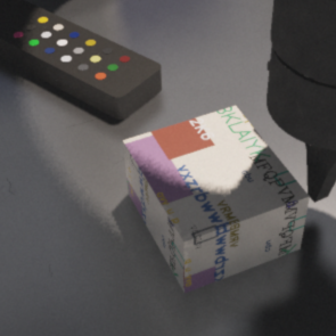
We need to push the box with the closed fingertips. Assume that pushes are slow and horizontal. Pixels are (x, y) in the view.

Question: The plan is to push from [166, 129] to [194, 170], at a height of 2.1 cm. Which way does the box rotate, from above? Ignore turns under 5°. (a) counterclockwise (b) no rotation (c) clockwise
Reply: b

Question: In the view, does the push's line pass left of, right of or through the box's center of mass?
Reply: Through it

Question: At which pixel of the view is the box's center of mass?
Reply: [211, 194]
